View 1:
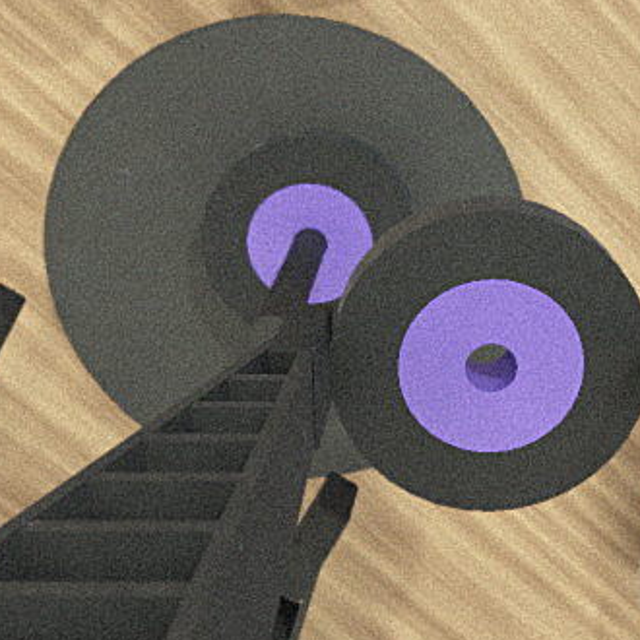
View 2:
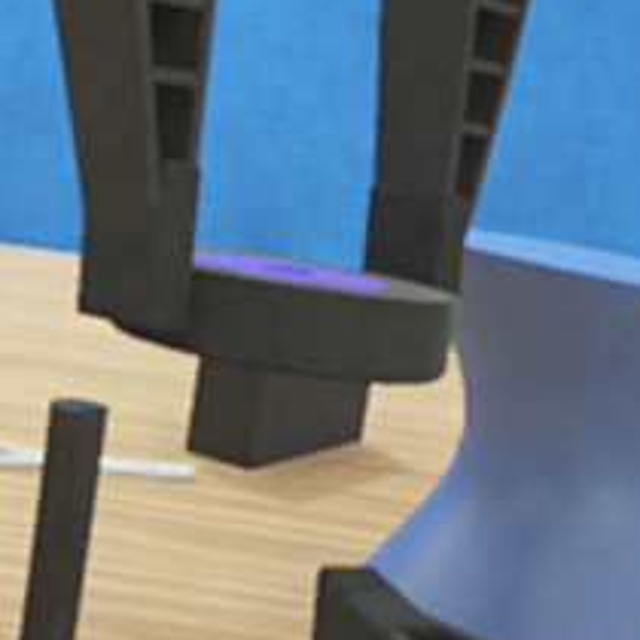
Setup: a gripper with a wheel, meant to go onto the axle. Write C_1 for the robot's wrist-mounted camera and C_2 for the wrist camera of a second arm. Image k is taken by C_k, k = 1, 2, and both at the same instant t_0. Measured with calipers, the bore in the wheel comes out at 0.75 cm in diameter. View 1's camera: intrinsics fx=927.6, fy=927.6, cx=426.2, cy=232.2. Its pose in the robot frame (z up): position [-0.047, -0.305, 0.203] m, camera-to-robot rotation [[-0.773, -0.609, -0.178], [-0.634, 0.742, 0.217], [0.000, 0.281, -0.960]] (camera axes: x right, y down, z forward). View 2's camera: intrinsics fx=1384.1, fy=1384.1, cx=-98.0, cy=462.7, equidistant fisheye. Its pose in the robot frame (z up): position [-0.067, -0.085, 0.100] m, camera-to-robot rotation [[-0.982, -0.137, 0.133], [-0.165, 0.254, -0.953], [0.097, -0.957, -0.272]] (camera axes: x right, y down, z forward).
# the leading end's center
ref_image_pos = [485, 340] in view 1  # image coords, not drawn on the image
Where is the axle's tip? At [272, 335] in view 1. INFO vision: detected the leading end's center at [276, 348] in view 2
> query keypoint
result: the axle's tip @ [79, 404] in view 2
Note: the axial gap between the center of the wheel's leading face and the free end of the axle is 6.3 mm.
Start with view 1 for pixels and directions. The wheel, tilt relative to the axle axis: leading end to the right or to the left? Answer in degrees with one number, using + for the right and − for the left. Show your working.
Leading end at [485, 340]
10 mm back along its center line: [490, 366]
If it were straight, that would be at [489, 367]
The difference has a component of 1.3 px to the right
At about 6.96 px/mm, that's 1.3 / 6.96 = 0.2 mm
Its back end leans asin(0.2 / 10) = 1° that way, so its leading end points to the left
Answer: -1

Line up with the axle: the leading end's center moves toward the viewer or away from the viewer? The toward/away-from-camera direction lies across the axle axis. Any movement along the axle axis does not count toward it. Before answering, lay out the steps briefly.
View 1: leading end at [485, 340], axle at [272, 335]
View 2: leading end at [276, 348], axle at [79, 404]
Let g be the gap along the axis, d the offset away from view 1's camera, and s the offset to the right in view 1
s ≈ 33.1 mm
In view 1 it looks -11.1 mm out along the axis: 0.41 g + 0.88 d - 0.24 s = -11.1
In view 2 it looks 11.0 mm out along the axis: 0.98 g - 0.19 d + 0.11 s = 11.0
Solving: g = 6.2 mm, d = -6.5 mm
Answer: away

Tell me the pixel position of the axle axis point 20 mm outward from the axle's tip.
[249, 391]

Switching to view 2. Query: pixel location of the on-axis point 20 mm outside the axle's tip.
[100, 236]

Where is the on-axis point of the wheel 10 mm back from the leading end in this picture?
[287, 273]

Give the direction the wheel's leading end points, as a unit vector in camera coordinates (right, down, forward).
[-0.10, 0.96, 0.24]

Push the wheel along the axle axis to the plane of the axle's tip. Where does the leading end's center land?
[269, 393]

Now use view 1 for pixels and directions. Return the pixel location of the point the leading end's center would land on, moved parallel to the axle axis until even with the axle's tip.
[482, 325]

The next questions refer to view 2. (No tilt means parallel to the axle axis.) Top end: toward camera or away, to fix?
toward

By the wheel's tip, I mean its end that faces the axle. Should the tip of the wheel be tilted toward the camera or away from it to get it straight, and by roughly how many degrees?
Away from the camera, 2°
